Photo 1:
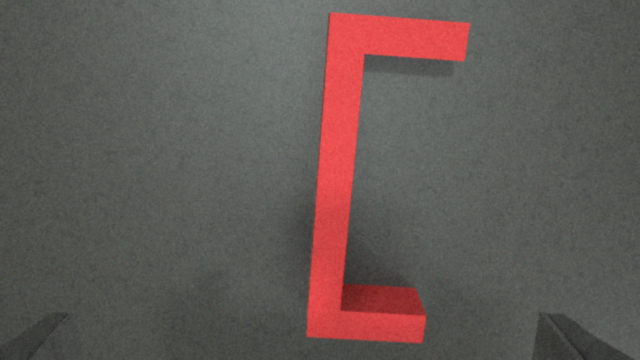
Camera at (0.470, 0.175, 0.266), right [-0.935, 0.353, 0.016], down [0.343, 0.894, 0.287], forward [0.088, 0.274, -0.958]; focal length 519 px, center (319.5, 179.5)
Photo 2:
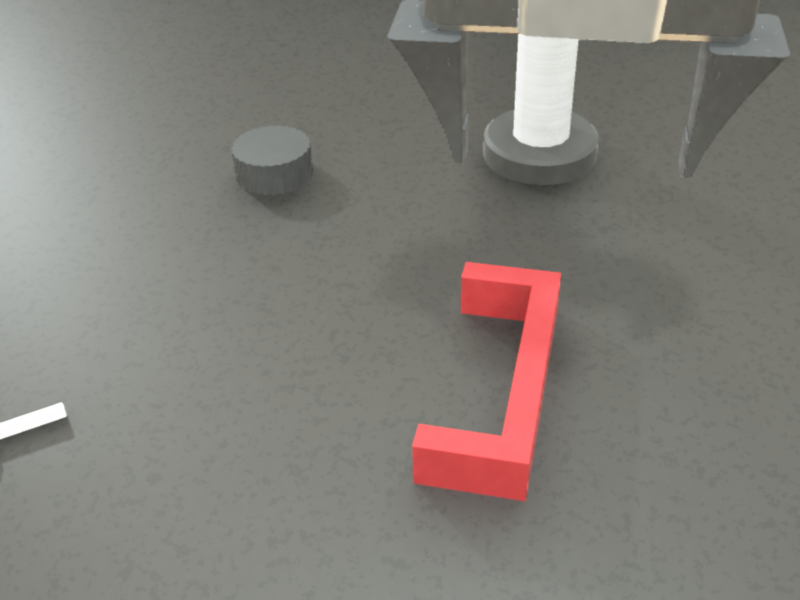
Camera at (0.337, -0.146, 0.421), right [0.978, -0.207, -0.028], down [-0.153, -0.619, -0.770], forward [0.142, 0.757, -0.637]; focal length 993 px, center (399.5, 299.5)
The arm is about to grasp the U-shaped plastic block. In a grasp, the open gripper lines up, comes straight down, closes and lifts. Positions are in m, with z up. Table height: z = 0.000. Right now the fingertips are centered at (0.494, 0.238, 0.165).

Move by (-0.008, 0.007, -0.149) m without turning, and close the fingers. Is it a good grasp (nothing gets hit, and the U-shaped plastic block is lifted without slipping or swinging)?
Yes.
